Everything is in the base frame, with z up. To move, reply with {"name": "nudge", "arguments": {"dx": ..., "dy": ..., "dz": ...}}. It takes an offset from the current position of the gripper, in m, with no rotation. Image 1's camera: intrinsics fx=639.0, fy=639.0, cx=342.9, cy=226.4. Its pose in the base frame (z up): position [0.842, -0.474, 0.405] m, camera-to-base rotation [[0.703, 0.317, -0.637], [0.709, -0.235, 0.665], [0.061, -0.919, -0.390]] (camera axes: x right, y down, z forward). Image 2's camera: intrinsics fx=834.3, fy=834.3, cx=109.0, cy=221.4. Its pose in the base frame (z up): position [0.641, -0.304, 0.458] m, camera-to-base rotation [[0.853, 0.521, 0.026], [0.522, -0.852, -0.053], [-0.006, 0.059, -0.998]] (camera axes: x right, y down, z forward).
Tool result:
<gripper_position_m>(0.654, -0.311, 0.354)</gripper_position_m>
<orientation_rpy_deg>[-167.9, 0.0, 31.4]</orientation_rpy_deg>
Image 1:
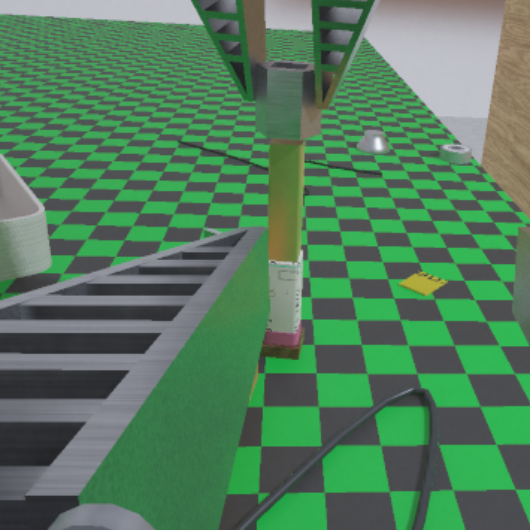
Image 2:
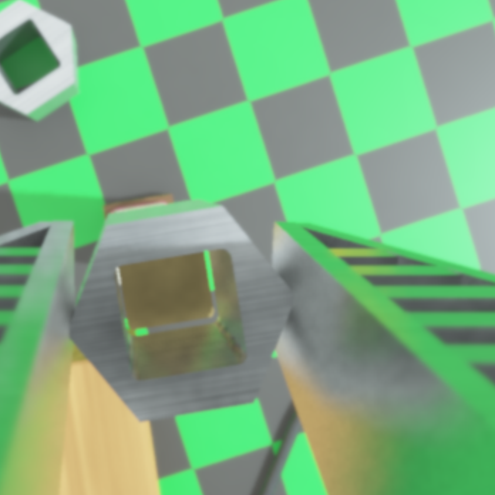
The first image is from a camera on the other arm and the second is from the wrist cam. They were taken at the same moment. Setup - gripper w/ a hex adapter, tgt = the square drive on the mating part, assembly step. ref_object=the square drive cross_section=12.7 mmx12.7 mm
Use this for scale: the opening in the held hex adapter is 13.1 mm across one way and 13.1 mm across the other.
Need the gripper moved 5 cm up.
{"name": "nudge", "arguments": {"dx": 0.000, "dy": 0.000, "dz": 0.050}}
